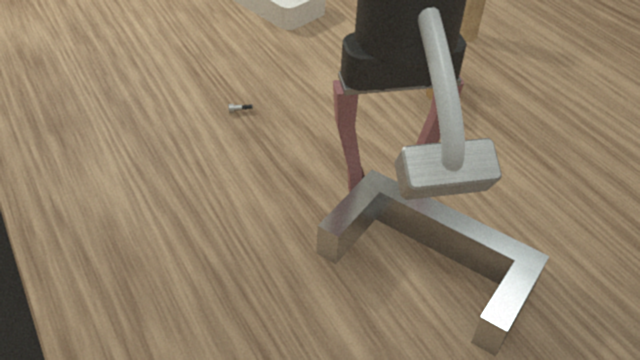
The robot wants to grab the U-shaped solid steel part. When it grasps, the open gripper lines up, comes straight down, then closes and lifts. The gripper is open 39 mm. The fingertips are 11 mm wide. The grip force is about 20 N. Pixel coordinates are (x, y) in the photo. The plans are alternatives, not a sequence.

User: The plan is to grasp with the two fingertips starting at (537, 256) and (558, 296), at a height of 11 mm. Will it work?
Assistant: No

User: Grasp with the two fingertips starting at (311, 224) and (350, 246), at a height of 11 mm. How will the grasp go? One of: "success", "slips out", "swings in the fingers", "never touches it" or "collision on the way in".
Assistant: swings in the fingers
